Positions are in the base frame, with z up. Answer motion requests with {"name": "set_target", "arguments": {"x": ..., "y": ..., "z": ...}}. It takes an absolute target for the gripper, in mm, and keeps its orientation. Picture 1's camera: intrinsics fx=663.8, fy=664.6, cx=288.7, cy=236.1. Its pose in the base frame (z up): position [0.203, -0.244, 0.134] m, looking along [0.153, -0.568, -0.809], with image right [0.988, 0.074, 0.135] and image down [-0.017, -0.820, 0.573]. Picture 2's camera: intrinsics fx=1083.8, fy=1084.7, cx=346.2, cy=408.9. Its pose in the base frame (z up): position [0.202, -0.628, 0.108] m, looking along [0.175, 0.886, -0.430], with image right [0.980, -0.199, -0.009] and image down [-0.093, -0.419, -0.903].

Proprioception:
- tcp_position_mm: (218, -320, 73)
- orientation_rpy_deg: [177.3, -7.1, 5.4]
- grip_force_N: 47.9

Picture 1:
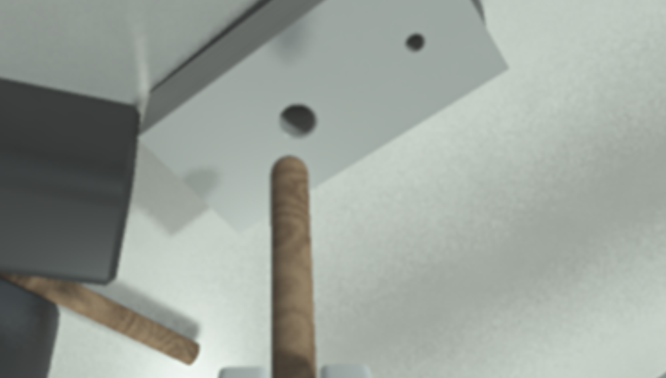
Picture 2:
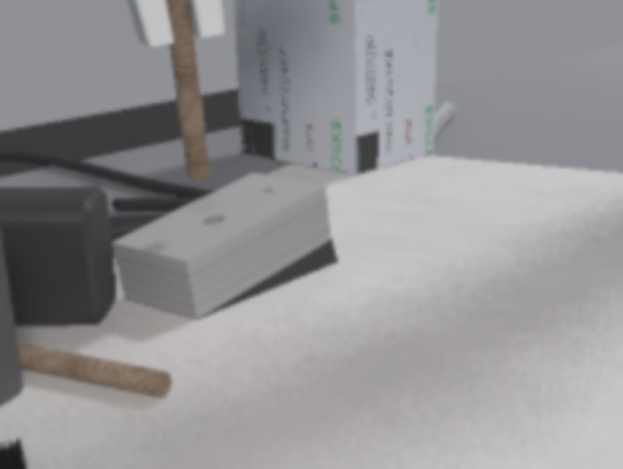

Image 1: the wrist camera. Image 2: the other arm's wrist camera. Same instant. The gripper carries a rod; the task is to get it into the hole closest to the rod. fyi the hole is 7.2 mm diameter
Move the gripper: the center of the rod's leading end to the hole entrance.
{"name": "set_target", "arguments": {"x": 221, "y": -319, "z": 60}}
